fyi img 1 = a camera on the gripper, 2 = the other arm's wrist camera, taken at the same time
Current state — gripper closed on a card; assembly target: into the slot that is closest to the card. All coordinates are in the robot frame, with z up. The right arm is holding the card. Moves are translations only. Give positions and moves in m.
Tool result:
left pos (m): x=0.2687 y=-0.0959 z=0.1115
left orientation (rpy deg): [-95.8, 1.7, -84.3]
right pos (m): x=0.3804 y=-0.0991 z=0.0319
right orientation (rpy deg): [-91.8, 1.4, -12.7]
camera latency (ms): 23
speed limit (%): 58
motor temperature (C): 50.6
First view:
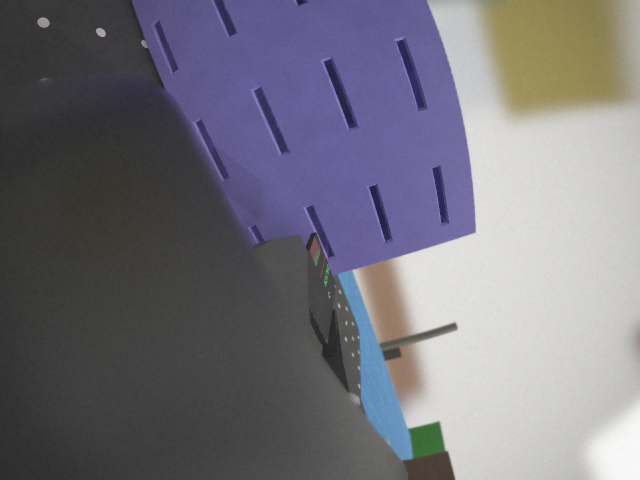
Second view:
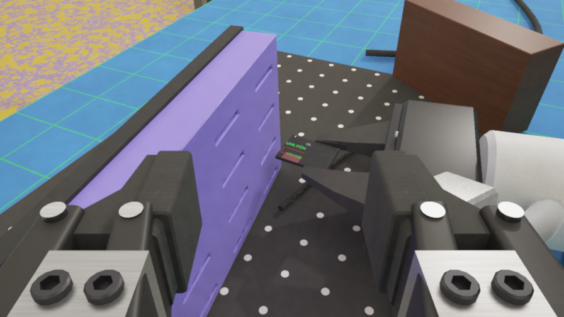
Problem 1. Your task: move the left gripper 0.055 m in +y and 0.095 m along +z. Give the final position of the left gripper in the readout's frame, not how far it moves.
x=0.2687 y=-0.0409 z=0.2065
